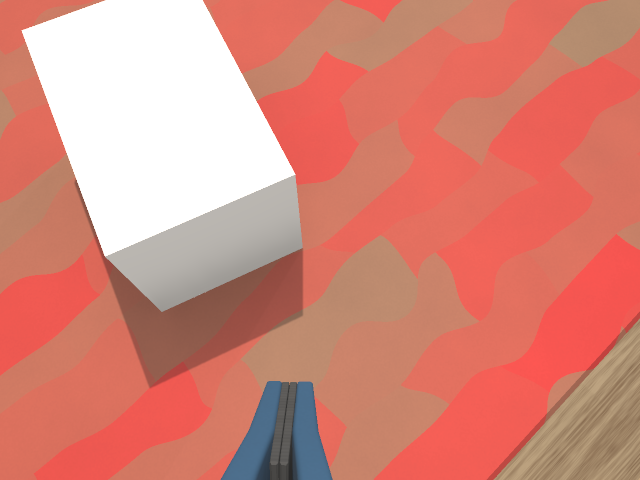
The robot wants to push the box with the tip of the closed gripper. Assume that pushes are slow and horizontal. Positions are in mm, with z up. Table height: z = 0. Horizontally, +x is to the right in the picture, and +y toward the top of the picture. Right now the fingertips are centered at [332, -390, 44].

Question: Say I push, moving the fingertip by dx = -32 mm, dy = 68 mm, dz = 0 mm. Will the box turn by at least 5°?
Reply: No

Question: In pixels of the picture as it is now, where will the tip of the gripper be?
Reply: [193, 191]
